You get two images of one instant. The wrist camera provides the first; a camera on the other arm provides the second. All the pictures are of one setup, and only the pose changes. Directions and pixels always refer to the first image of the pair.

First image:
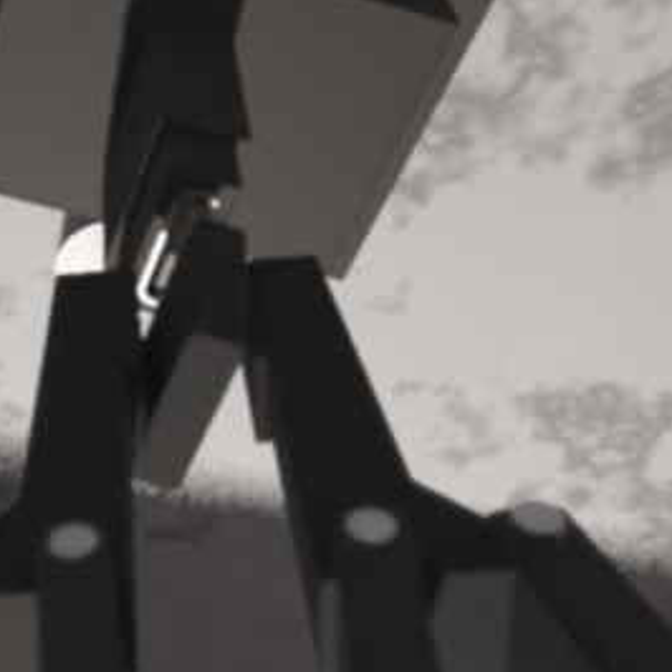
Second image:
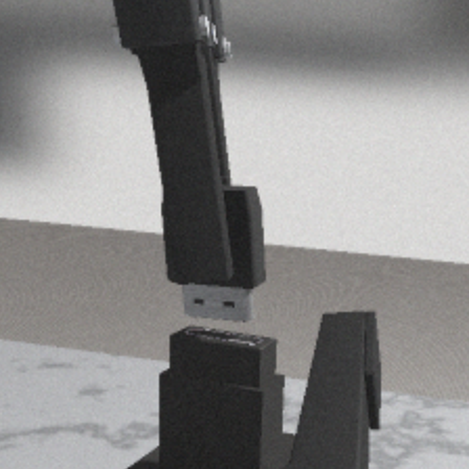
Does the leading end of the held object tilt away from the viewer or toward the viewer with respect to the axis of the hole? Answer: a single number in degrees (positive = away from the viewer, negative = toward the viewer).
+4.7
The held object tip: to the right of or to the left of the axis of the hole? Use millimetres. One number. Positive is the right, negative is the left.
+2
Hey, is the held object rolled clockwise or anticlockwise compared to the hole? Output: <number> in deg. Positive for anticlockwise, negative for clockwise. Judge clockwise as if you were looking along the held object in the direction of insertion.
-0.5
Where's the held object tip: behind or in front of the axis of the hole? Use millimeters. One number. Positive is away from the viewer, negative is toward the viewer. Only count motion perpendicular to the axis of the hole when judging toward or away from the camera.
-2

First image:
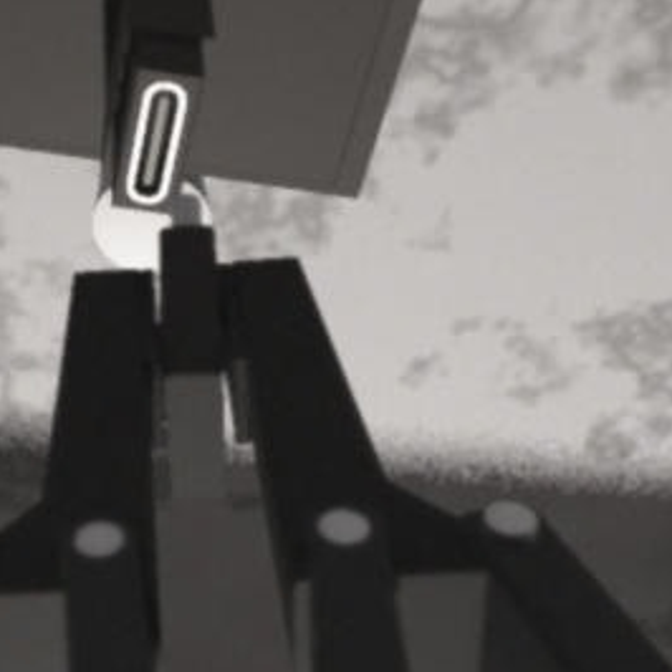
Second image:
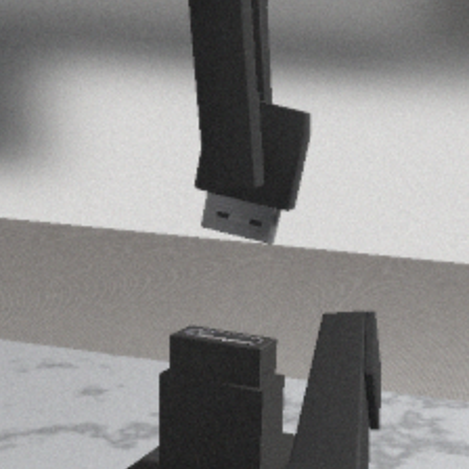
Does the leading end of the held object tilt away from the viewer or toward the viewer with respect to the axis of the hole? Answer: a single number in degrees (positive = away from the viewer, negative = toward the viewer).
-9.7
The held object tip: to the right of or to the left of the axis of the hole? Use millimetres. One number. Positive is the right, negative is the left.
+5
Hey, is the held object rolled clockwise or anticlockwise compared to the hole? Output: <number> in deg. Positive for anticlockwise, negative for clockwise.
+13.6
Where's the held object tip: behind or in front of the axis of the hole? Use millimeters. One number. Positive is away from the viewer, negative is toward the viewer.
+2
